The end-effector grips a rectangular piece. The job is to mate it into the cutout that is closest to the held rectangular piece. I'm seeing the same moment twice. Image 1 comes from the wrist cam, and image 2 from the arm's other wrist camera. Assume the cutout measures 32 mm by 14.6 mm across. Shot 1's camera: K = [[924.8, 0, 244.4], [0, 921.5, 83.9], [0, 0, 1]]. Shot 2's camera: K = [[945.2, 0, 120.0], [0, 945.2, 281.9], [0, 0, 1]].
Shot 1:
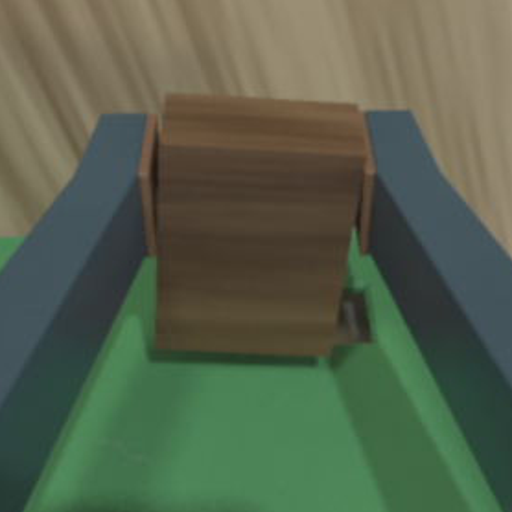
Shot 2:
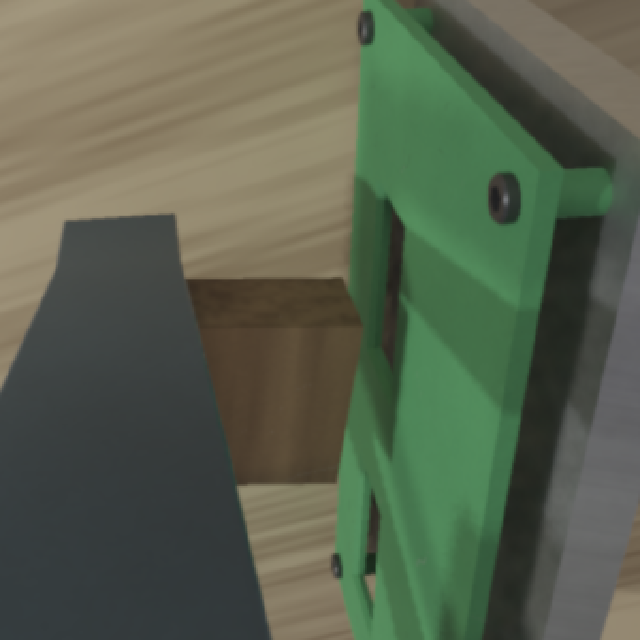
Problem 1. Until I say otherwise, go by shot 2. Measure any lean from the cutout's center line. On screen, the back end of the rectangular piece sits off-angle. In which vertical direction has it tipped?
Up
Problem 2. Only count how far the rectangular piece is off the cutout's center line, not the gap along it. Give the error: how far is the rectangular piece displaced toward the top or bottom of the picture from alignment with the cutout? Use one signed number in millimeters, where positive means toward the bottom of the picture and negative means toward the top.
+13.6 mm
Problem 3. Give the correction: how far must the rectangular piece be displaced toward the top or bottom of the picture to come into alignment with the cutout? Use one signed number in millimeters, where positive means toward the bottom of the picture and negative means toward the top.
-13.6 mm
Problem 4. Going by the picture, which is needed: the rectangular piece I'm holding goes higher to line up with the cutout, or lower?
higher
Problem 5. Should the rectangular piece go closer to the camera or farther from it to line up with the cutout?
Farther
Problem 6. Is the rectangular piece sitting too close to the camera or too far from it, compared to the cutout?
Too close
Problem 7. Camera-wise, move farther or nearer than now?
Farther
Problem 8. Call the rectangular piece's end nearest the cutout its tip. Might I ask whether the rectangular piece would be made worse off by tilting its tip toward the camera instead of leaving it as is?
No
